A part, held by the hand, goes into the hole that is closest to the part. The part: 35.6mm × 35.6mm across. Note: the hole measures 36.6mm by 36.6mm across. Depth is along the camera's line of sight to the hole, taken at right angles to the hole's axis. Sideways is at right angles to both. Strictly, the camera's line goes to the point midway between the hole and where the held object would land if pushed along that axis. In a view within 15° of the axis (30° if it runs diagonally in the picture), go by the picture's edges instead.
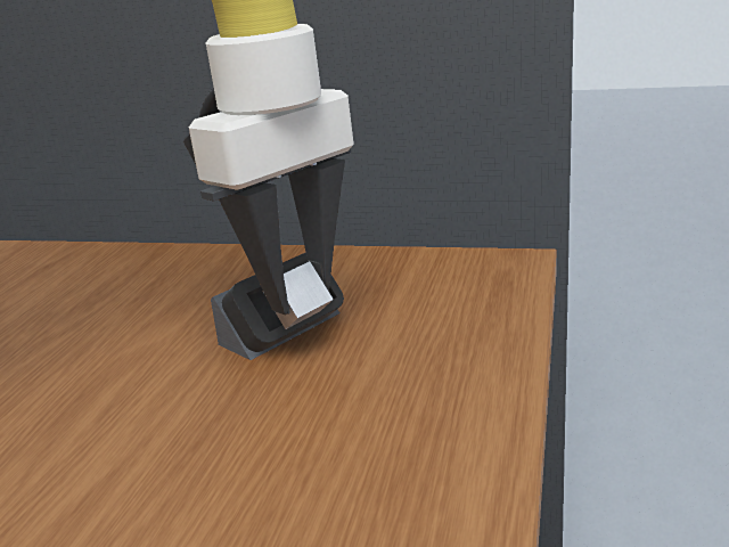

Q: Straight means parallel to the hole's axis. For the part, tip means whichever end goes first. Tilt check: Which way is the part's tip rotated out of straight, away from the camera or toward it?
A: The tip is rotated 5° away from the camera.

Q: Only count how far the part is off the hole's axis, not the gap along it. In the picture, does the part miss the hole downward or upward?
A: It misses downward in the picture.

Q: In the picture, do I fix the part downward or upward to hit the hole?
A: Fix it upward in the picture.
